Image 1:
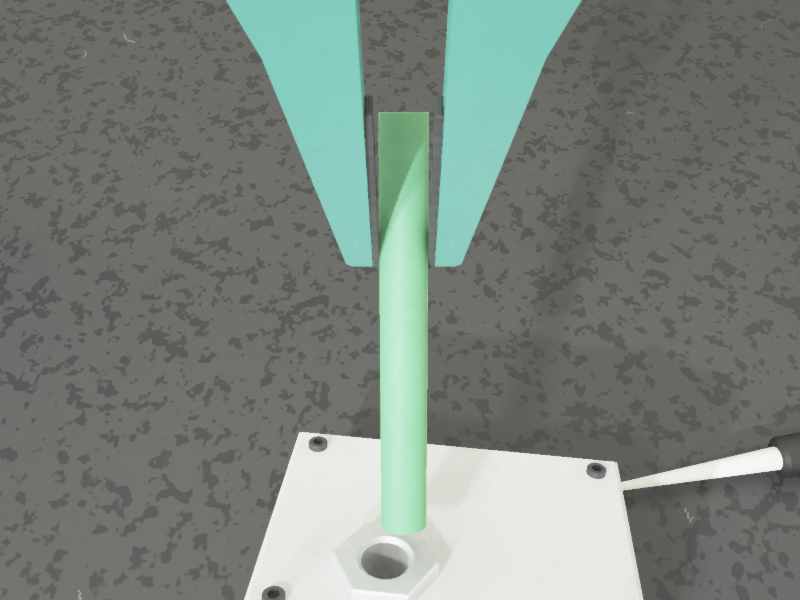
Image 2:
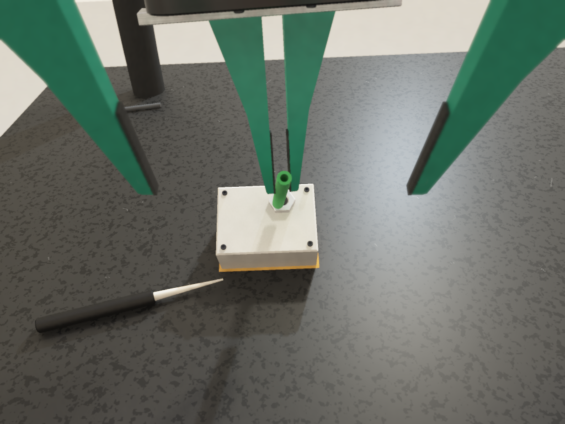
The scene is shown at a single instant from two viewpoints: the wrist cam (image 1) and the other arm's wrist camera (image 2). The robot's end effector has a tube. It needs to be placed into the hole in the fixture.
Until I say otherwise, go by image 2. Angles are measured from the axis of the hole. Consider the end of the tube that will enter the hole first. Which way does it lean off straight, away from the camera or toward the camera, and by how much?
Away from the camera, 16°
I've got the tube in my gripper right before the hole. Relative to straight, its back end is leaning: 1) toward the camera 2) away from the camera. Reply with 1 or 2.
1
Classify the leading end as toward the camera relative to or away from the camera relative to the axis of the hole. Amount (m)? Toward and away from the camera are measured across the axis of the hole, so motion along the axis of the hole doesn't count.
Toward, 0.005 m
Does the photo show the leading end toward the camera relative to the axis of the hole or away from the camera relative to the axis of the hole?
Toward
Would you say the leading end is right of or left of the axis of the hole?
Left
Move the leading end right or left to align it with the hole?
Right
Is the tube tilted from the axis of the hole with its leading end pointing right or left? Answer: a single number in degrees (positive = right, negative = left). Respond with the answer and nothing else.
-4
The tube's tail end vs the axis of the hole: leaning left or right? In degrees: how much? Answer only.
Right, 4°
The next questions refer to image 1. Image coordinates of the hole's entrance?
(385, 557)
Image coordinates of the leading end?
(403, 523)
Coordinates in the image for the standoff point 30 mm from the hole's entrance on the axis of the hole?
(391, 429)
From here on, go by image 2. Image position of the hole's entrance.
(281, 199)
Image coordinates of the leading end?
(278, 203)
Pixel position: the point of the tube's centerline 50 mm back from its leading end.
(281, 188)
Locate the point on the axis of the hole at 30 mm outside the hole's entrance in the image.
(280, 180)
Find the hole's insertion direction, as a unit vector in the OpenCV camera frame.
[0.02, 0.43, 0.90]
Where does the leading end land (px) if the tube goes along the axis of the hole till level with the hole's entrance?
(278, 205)
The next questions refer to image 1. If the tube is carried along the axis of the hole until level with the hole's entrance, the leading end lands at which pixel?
(402, 540)
